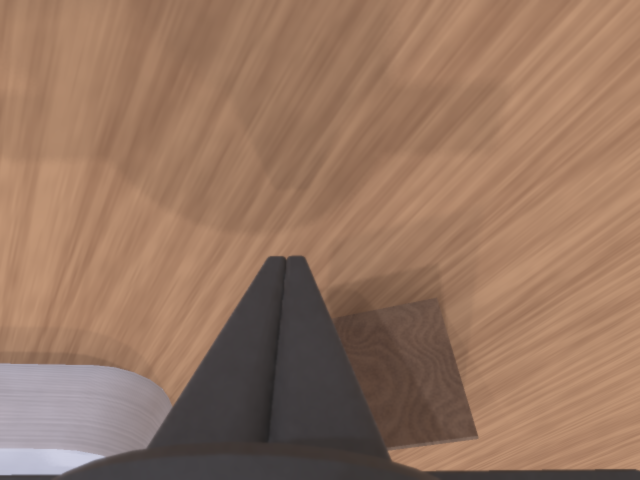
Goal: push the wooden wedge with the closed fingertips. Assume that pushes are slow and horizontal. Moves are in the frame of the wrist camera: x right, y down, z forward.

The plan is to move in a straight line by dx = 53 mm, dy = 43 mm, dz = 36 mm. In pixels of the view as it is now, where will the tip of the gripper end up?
[443, 378]

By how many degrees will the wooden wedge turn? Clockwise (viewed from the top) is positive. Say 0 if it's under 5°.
25

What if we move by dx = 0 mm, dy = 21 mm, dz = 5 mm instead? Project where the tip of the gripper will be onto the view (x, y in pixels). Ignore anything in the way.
[288, 337]
